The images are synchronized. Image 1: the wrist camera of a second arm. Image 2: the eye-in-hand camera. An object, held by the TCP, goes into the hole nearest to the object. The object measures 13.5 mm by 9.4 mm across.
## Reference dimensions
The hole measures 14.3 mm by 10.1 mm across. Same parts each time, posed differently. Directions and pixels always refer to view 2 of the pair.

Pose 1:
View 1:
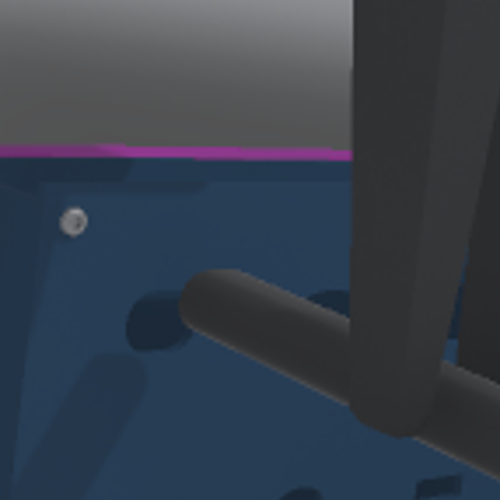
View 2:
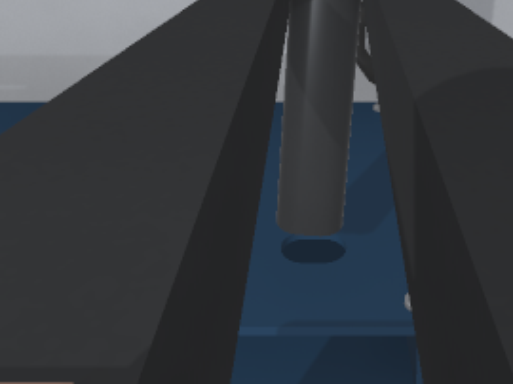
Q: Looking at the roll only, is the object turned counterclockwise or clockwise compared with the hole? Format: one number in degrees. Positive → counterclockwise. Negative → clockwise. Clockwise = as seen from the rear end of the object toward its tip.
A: 0

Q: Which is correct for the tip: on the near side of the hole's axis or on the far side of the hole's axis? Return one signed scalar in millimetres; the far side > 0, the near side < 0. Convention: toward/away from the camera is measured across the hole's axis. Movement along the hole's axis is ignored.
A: -6

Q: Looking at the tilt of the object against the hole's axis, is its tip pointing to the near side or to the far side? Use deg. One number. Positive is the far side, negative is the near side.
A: -1

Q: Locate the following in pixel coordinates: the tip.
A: [309, 221]

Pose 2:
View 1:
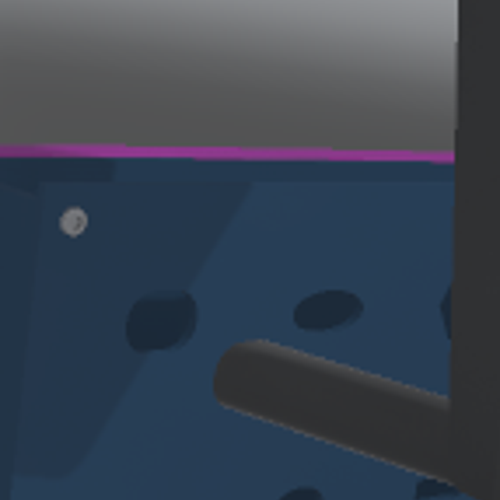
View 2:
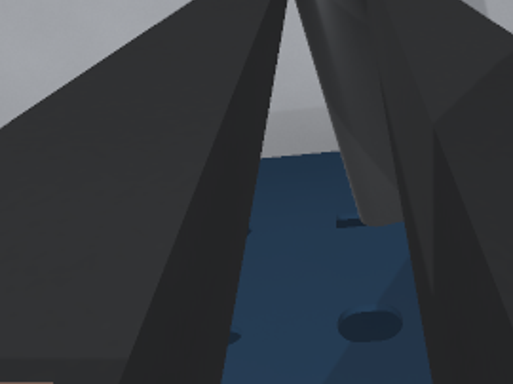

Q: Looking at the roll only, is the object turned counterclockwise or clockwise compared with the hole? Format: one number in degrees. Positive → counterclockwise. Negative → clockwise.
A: 0

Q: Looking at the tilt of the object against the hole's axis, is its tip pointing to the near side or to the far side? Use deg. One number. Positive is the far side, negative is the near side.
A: 1

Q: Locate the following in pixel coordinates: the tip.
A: [391, 208]

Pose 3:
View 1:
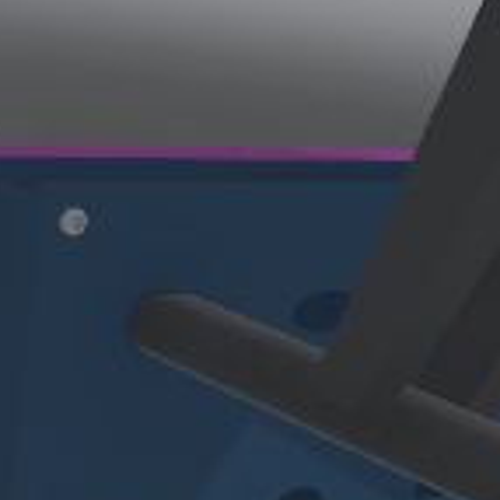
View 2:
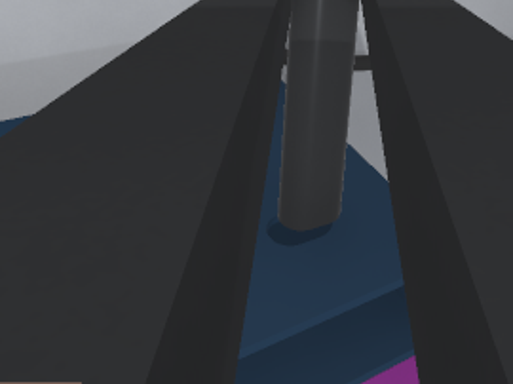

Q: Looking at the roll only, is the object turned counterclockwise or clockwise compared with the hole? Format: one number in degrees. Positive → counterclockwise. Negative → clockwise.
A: 0

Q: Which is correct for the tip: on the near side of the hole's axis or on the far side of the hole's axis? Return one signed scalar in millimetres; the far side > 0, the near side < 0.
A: 0

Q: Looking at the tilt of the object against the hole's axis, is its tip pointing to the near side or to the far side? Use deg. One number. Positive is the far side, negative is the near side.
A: -1

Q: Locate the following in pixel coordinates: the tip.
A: [309, 212]

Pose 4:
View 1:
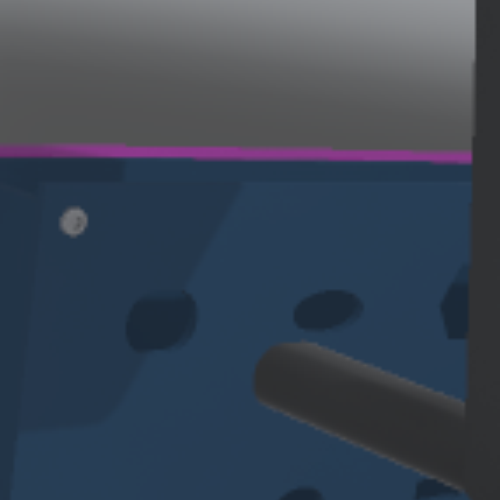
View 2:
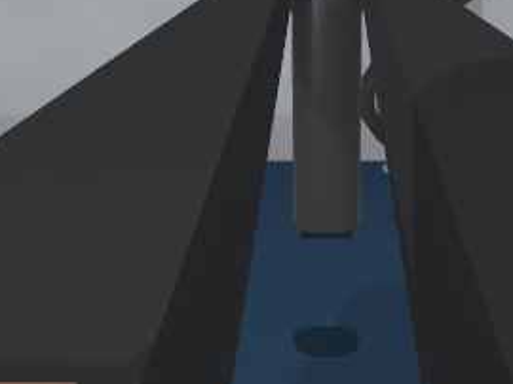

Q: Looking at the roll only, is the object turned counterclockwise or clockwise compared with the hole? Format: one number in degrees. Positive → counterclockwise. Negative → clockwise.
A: 0

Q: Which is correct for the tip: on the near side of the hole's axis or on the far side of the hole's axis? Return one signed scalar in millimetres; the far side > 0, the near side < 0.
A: 0

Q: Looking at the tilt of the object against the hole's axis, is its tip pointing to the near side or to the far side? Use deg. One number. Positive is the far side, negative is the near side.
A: 0

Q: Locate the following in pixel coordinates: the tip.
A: [326, 218]

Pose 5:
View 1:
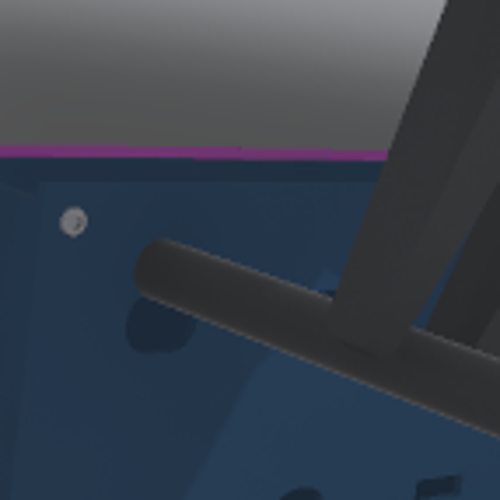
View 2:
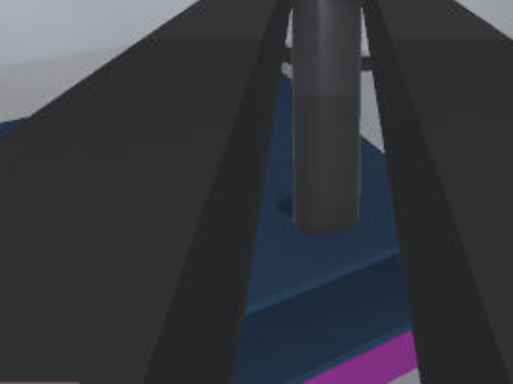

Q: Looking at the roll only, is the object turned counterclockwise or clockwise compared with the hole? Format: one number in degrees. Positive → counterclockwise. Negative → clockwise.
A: -15

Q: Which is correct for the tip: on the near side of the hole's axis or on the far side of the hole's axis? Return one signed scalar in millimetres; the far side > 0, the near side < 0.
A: -7

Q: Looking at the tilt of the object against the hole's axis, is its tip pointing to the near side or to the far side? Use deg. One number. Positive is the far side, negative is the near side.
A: 0

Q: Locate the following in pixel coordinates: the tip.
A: [326, 218]

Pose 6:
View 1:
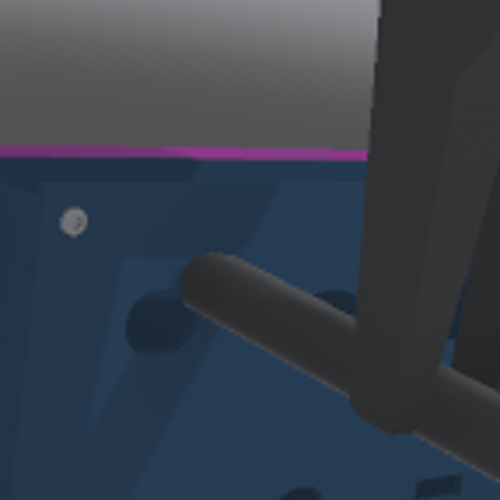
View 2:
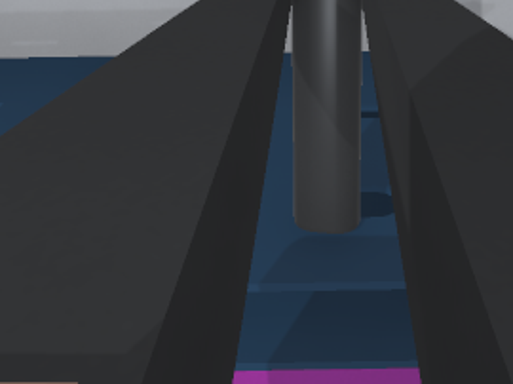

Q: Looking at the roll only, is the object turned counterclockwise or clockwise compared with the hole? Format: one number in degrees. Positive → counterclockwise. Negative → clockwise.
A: -8

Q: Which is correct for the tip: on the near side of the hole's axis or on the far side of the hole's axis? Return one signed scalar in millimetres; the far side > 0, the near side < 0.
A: -6

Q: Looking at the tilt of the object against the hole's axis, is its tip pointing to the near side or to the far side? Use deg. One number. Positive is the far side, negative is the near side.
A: -5

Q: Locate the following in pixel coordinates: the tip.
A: [326, 218]
